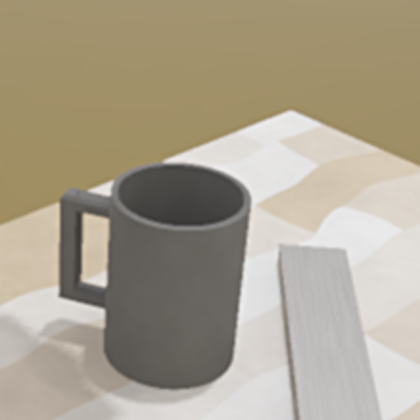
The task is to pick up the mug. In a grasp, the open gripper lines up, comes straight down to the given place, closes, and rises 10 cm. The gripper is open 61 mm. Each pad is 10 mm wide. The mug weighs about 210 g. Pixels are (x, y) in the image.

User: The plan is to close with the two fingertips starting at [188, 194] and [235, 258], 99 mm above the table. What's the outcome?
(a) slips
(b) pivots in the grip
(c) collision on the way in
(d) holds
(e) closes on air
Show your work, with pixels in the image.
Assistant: Way in: clear.
Between the pads: nothing. They close 3 mm short of it.
Answer: e
